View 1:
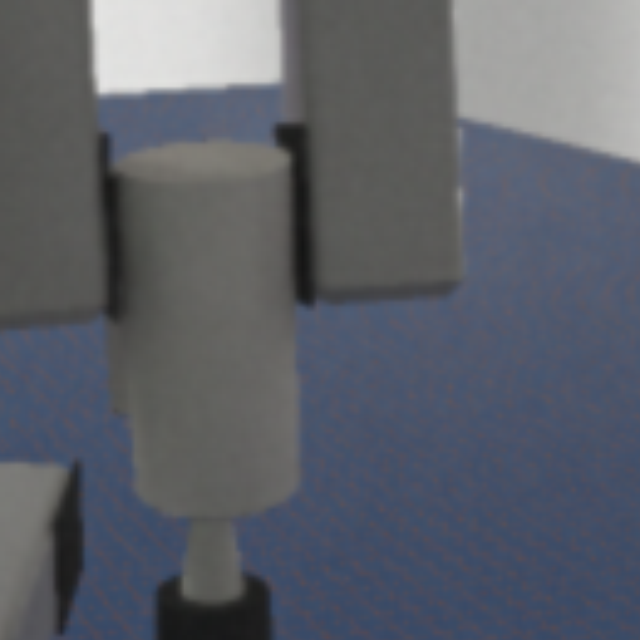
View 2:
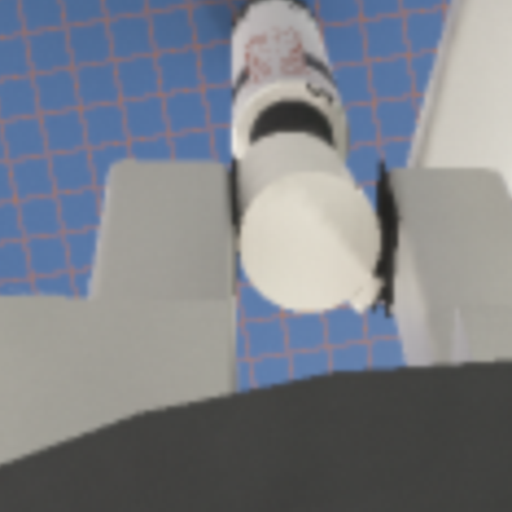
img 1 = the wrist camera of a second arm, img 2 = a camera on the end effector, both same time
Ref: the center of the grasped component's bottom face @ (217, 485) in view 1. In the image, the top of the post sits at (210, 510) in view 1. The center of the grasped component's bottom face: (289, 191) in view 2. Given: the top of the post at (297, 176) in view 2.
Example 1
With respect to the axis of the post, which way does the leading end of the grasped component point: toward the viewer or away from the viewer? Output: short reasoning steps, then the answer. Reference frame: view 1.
If it were straight, the grasped component would be seen about 71° from end-on
It's seen about 66° from end-on
Its back end leans 71 - 66 = 5° toward the viewer, so its leading end points away from the viewer
=> away

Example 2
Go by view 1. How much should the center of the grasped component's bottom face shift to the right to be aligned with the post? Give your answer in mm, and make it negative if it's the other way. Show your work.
Leading end at (217, 485), post at (210, 510)
Gap along the axis ≈ 1.8 mm
Pushed straight on, it lands at (218, 505)
Its miss has a component of 8.1 px to the right
Scale that way ≈ 11.03 px/mm
Offset = 8.1 / 11.03 = 0.7 mm
=> -0.7
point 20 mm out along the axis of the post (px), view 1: (204, 293)
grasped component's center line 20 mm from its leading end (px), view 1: (207, 274)
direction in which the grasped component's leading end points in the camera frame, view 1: [0.00, 0.91, 0.42]
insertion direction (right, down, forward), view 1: [0.00, 0.94, 0.33]
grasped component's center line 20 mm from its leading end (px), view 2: (302, 223)
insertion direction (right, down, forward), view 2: [-0.03, -0.26, 0.97]
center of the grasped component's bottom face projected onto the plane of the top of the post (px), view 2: (289, 187)
